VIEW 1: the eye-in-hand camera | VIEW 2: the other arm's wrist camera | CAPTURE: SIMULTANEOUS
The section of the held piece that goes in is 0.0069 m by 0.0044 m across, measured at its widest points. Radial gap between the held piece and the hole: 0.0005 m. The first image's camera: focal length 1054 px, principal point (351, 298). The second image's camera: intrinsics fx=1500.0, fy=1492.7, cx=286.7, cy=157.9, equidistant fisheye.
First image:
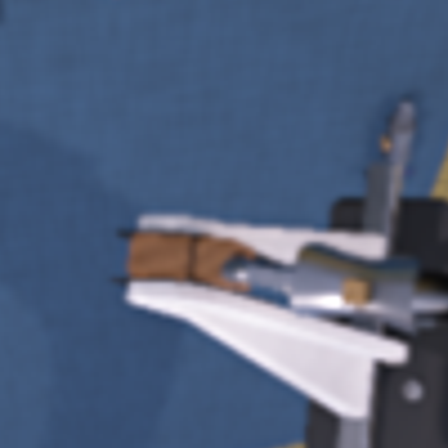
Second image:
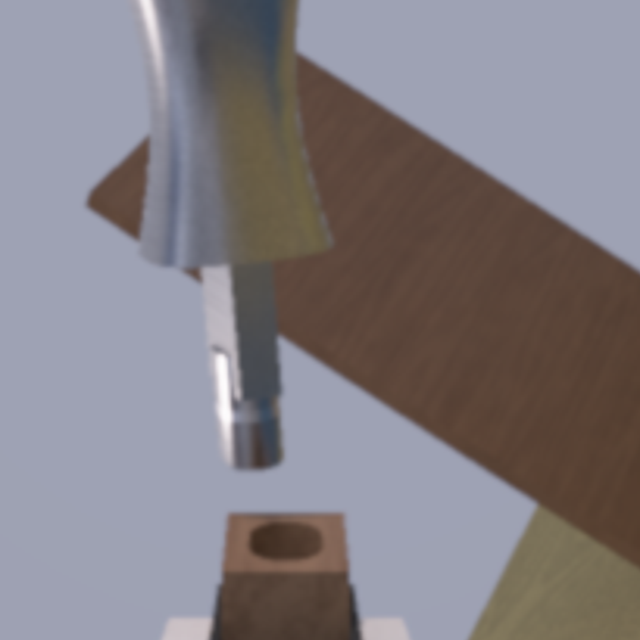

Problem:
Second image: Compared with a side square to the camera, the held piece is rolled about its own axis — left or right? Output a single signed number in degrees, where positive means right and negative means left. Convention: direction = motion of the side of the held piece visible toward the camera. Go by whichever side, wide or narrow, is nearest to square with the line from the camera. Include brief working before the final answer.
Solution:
Across its tip, its midline runs from (224, 463) to (278, 454)
Square to the camera, that would run from (223, 461) to (279, 456)
So it's rolled about 14° right
Answer: 14

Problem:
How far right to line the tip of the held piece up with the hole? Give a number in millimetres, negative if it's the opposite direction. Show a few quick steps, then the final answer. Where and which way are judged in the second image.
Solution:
Tip at (251, 459), hole at (285, 540)
Gap along the axis ≈ 3.0 mm
Pushed straight in, it lands at (252, 494)
Its miss has a component of 33.5 px left
Scale that way ≈ 13.19 px/mm
Offset = 33.5 / 13.19 = 2.5 mm
Answer: 2.5

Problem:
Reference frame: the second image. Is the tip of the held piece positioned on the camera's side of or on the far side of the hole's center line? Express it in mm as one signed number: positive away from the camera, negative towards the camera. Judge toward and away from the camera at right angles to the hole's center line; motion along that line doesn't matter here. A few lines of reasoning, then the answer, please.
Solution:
The second image: tip at (251, 459), hole at (285, 540)
The first image: tip at (230, 268), hole at (240, 264)
Let g be the gap along the axis, d the offset away from the second image's camera, and s the offset to the right in the second image
s ≈ -2.5 mm
In the second image it looks 6.5 mm out along the axis: 0.93 g + 0.37 d = 6.5
In the first image it looks -1.9 mm out along the axis: 0.9 g - 0.44 d + 0.07 s = -1.9
Solving: g = 3.0 mm, d = 10.0 mm
Answer: 10.0

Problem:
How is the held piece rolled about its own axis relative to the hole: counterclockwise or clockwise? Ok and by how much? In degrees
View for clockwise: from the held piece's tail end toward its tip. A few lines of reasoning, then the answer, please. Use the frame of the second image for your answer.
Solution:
Across its tip, its midline runs from (224, 463) to (278, 454)
Matched to the hole, that would run from (223, 461) to (279, 457)
So it's rolled about 17° counterclockwise
Answer: counterclockwise, 17°

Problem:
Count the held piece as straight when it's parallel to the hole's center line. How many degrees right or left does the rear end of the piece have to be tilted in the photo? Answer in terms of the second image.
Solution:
4° right.

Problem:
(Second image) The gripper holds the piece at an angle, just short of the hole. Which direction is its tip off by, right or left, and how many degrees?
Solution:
Right, 4 degrees
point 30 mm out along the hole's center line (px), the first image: (380, 271)
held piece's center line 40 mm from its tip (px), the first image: (425, 294)
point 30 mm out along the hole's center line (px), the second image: (285, 131)
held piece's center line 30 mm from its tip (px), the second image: (220, 78)
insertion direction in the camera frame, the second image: [0.00, 0.99, 0.13]
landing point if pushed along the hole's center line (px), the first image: (216, 268)
